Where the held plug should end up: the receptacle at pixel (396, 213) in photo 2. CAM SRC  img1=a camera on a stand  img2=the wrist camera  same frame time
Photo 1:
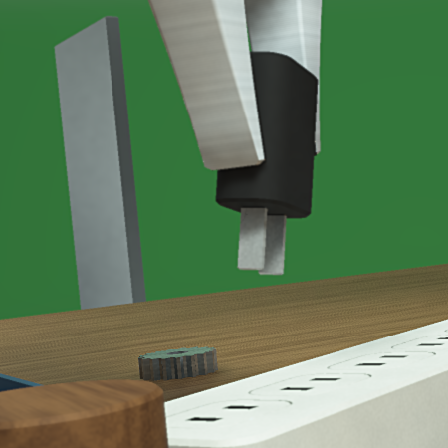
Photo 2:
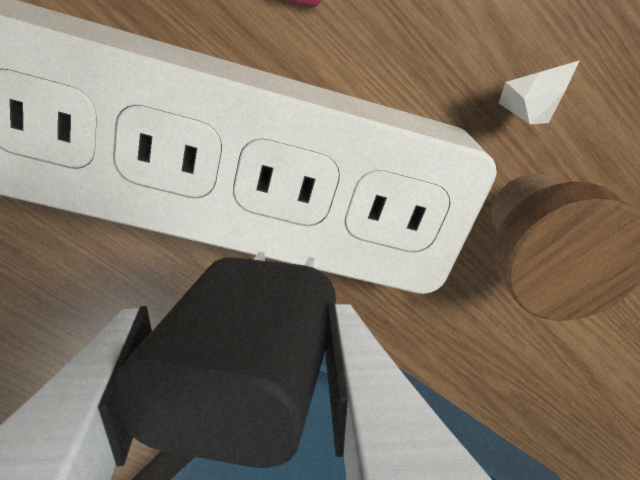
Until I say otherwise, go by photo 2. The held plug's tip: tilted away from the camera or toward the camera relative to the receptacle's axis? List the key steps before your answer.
Tip at [286, 265]
50 mm back along its center line: [209, 407]
If it were straight, that would be at [266, 431]
The difference has a component of 24.2 px toward the camera
At about 4.55 px/mm, that's 24.2 / 4.55 = 5.3 mm
Its back end leans asin(5.3 / 50) = 6° that way, so its tip points away from the camera
Final answer: away
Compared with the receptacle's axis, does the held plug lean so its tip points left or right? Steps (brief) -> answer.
Tip at [286, 265]
50 mm back along its center line: [209, 407]
If it were straight, that would be at [266, 431]
The difference has a component of 51.9 px left
At about 6.26 px/mm, that's 51.9 / 6.26 = 8.3 mm
Its back end leans asin(8.3 / 50) = 10° that way, so its tip points right
Final answer: right
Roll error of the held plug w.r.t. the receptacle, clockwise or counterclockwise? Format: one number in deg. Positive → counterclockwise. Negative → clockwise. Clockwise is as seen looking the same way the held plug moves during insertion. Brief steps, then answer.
Across its tip, its midline runs from [259, 262] to [314, 268]
Matched to the receptacle, that would run from [260, 256] to [313, 274]
So it's rolled about 14° counterclockwise
Final answer: 14
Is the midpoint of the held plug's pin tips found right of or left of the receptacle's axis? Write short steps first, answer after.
Tip at [286, 265], receptacle at [396, 213]
Gap along the axis ≈ 29.2 mm
Pushed straight in, it lands at [292, 214]
Its miss has a component of 103.7 px left
Scale that way ≈ 3.27 px/mm
Offset = 103.7 / 3.27 = 31.7 mm
Final answer: left
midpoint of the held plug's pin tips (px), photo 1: [260, 272]
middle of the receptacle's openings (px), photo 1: [222, 413]
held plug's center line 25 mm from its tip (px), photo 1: [266, 173]
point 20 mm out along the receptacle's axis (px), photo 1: [214, 324]
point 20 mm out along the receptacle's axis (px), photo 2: [407, 245]
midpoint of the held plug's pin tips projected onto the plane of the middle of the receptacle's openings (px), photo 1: [271, 387]
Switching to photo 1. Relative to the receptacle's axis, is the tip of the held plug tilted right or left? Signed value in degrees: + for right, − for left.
-9
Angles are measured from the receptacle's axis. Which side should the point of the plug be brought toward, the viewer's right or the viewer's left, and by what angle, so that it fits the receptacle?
The viewer's right, 9°
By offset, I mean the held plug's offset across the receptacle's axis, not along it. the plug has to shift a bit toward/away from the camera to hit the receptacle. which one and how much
toward, 29.5 mm
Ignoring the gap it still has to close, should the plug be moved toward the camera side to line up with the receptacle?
Yes
